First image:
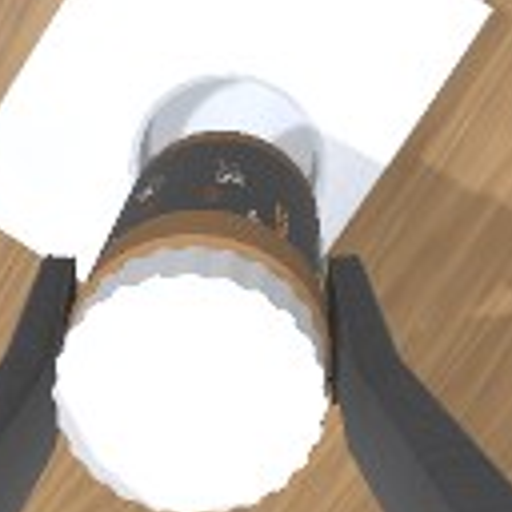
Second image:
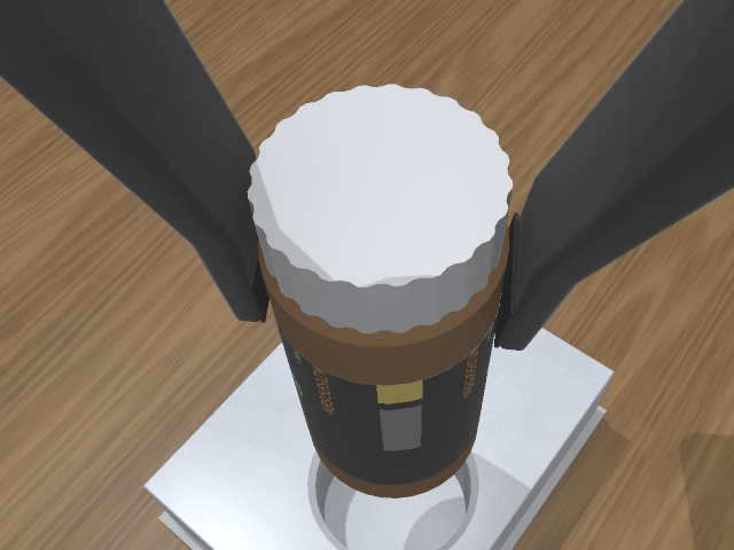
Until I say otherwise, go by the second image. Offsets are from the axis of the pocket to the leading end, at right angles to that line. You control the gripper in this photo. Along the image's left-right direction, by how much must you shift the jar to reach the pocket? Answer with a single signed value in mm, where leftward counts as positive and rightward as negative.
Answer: +1.2 mm
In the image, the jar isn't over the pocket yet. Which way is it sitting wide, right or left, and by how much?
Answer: Right, 1.2 mm
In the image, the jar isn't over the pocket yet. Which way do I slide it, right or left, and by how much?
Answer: Left, 1.2 mm
